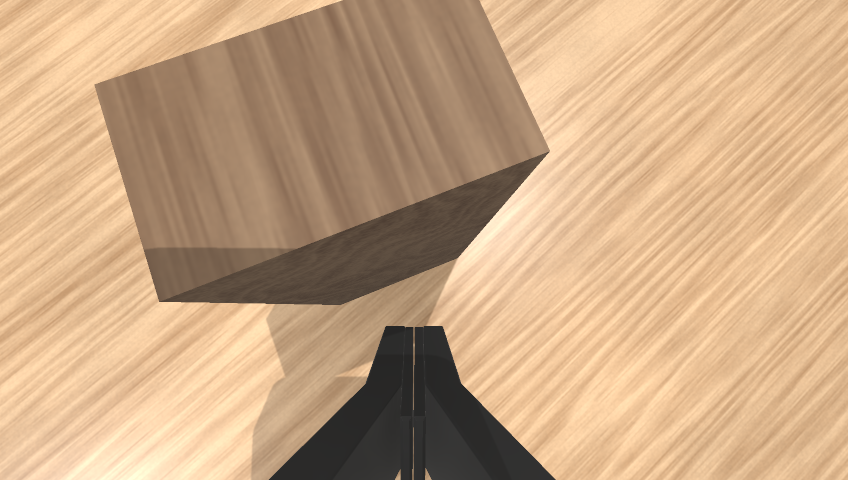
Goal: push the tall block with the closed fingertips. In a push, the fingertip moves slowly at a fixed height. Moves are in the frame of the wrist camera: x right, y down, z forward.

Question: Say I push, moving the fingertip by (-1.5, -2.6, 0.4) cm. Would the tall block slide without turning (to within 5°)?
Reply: No.
